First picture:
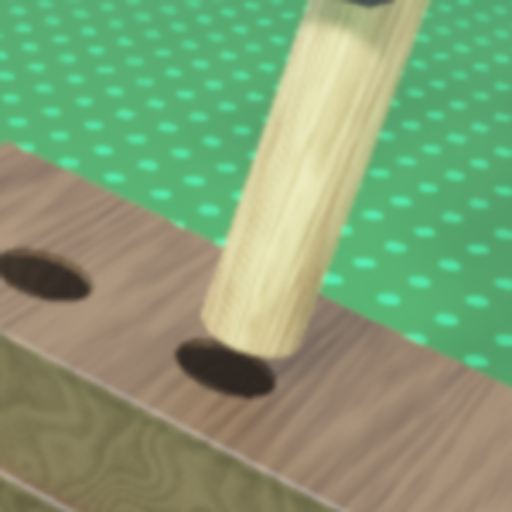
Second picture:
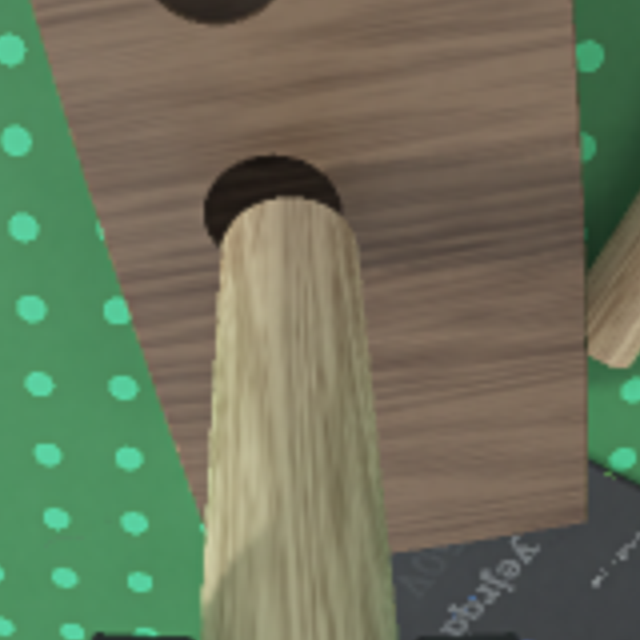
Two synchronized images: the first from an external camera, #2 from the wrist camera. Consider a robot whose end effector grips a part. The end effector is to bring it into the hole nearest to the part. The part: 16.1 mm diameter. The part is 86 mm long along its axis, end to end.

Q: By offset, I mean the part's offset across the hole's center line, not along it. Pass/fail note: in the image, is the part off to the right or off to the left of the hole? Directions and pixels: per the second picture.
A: Off to the right
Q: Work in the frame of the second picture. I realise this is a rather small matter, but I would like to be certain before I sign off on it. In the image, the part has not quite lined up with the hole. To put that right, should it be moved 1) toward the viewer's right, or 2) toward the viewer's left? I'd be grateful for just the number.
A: 2
